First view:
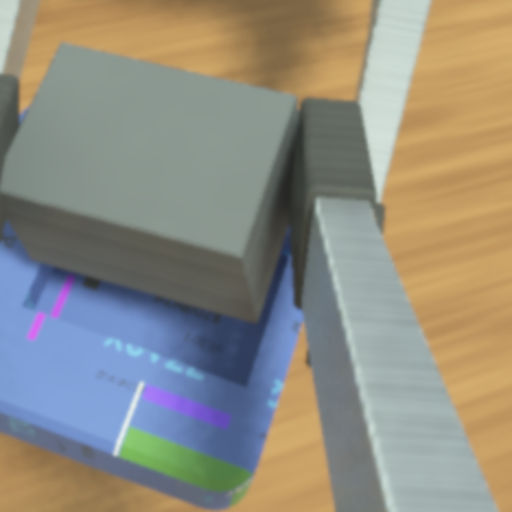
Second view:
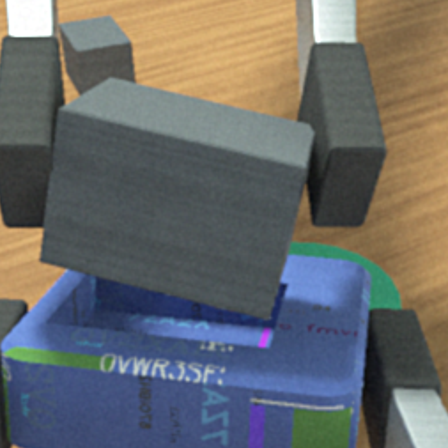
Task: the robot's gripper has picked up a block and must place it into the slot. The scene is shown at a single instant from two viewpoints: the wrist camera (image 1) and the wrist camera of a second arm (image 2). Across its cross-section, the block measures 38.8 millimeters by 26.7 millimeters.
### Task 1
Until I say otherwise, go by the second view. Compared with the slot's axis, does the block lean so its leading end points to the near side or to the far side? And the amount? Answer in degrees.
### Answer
Far side, 1.5°
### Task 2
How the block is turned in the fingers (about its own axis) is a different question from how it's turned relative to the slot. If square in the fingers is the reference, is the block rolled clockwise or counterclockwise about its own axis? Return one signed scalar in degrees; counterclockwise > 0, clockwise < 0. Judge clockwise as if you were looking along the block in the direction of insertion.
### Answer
-15.2
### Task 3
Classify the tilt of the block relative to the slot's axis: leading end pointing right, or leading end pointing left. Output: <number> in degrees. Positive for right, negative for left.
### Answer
-9.2
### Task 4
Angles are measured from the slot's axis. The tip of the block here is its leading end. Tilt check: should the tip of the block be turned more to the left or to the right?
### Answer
right
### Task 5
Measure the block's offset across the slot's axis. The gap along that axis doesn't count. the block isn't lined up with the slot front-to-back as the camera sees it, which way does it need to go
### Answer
back, away from the camera
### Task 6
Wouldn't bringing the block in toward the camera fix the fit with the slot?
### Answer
No
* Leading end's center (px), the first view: (170, 217)
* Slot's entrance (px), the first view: (162, 270)
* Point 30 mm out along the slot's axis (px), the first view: (163, 199)
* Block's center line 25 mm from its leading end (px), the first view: (146, 145)
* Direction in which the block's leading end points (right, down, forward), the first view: [0.09, 0.59, 0.80]
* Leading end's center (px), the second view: (171, 262)
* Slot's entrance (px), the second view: (173, 301)
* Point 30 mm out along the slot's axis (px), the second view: (175, 145)
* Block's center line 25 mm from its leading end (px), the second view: (196, 126)
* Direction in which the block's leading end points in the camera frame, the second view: [-0.20, 0.91, 0.36]
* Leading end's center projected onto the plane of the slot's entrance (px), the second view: (170, 314)
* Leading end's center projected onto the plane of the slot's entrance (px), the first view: (169, 240)
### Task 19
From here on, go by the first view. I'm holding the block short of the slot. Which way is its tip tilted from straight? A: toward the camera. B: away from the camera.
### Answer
A
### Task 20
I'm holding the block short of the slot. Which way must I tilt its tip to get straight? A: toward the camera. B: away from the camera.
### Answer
B
